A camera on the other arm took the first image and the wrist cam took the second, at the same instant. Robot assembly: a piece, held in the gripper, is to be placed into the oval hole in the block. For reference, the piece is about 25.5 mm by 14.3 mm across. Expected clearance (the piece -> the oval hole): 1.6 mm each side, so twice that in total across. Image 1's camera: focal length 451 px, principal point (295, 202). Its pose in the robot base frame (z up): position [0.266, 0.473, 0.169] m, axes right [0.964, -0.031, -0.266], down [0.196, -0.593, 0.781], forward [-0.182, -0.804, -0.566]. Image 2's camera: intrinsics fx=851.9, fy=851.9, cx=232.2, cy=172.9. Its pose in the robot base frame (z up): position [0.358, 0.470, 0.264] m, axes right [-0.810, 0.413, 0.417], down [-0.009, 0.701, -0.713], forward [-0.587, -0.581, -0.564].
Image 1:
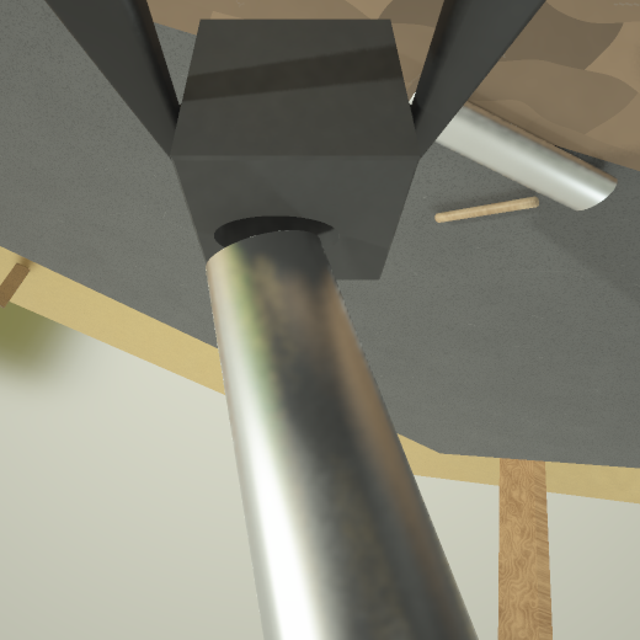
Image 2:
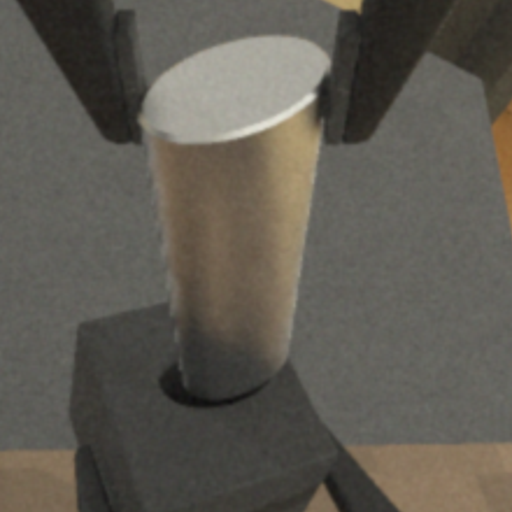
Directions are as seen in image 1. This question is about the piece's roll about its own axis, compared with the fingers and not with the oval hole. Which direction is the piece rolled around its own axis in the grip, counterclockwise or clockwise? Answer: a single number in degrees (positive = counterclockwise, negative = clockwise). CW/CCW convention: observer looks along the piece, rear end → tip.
+25
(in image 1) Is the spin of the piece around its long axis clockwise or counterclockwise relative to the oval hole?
counterclockwise
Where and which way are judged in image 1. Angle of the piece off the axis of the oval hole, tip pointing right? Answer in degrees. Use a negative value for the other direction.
-14
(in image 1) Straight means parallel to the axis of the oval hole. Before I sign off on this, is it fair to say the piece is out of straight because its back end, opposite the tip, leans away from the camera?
No
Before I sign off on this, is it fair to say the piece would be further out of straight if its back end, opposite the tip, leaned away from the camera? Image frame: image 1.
No
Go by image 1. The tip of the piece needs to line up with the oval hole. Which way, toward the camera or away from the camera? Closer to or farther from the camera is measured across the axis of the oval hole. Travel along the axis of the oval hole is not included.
away
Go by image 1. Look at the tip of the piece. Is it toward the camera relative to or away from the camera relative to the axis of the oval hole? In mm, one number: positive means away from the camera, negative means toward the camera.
-1.7
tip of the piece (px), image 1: (263, 253)
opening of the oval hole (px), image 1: (276, 237)
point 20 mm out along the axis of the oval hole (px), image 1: (274, 322)
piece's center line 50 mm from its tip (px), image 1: (337, 522)
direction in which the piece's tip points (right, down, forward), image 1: [-0.26, -0.69, 0.68]
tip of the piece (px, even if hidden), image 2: (236, 363)
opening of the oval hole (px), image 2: (217, 371)
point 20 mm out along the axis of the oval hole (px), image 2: (234, 322)
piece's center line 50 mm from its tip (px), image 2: (236, 269)
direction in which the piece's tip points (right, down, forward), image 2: [0.00, 0.52, 0.85]
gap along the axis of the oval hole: 5.2 mm
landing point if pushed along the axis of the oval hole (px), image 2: (231, 375)
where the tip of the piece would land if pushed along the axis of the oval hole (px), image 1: (264, 233)
